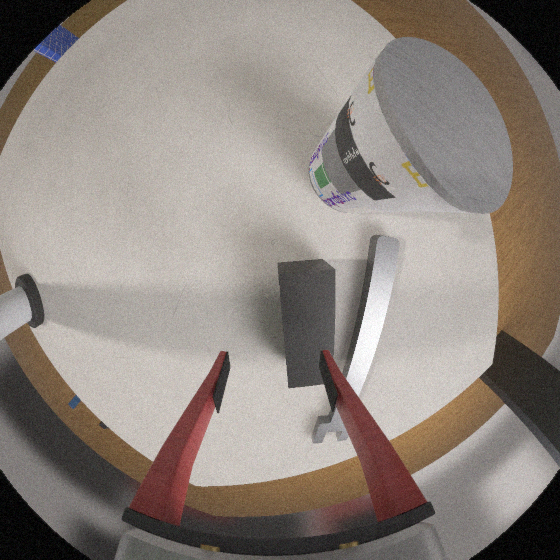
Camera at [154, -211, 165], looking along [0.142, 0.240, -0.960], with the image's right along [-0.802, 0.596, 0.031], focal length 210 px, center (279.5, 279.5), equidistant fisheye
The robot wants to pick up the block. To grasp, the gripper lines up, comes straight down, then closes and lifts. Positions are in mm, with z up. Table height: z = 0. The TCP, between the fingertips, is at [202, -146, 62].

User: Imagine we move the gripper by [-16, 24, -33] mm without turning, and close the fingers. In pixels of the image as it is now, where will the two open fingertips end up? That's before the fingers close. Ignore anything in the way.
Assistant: [273, 344] and [343, 341]

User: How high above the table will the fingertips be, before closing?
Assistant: 29 mm

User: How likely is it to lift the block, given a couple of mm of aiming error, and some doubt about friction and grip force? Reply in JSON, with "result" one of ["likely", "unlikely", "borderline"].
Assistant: {"result": "likely"}
